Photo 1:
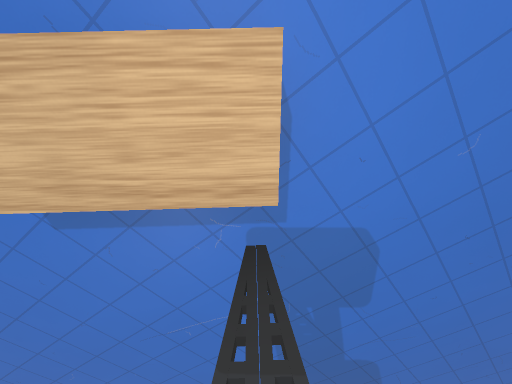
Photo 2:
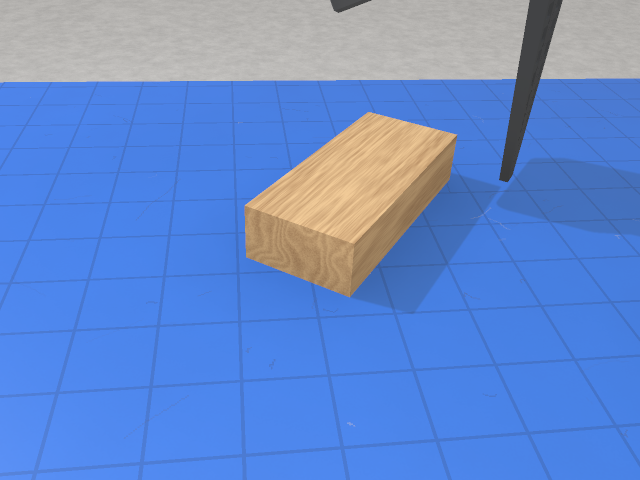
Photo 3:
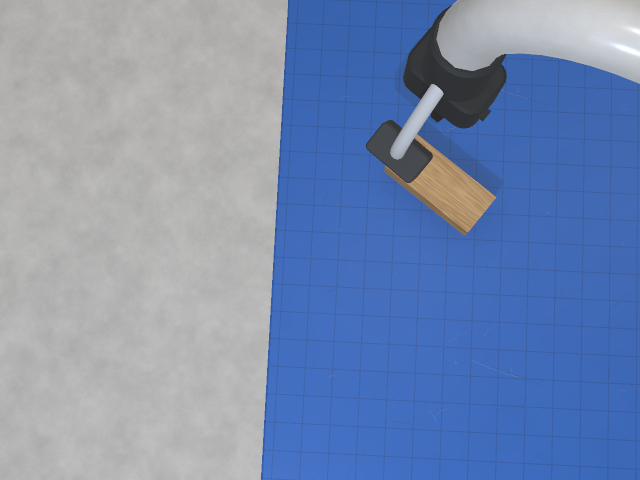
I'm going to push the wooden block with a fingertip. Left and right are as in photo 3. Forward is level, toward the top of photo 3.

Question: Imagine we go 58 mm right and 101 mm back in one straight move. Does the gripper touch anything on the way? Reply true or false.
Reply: true
